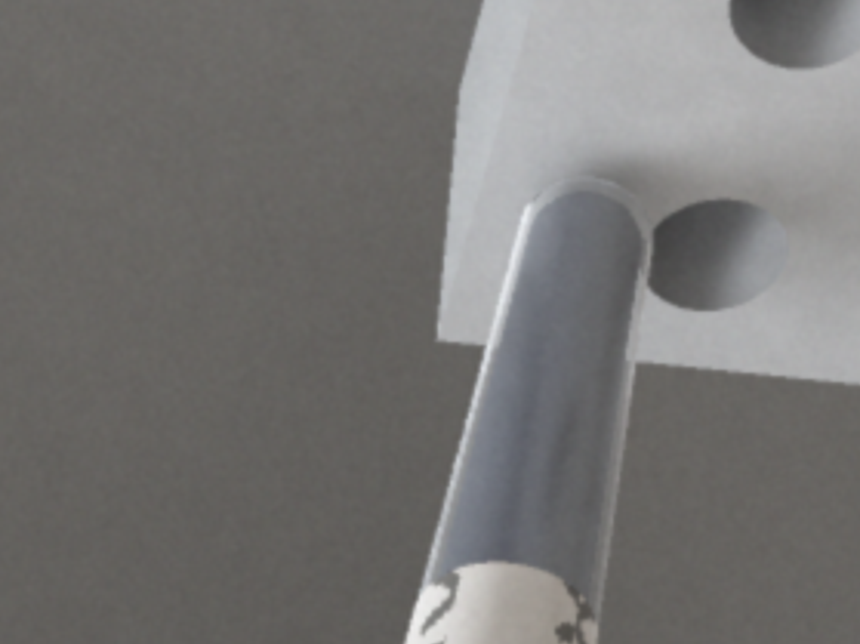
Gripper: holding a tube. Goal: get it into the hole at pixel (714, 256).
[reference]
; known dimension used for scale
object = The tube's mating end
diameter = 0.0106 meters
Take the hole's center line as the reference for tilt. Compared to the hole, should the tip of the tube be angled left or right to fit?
Left.
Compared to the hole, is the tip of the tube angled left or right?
Right.
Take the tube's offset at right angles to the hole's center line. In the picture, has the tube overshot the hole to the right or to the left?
It has overshot to the left.
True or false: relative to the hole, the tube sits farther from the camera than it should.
False
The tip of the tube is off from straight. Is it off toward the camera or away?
away
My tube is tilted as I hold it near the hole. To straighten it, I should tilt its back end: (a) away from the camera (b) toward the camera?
a
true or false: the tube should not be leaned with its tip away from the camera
true
